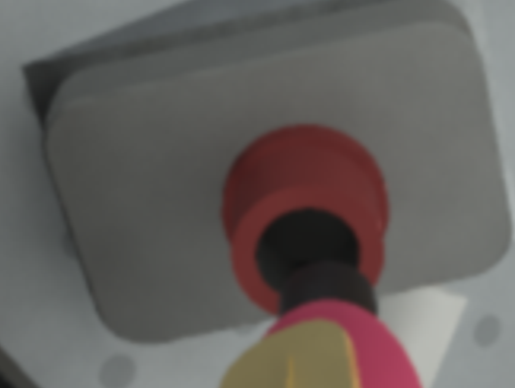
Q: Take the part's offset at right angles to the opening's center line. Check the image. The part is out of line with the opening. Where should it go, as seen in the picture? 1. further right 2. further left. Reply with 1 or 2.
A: 2
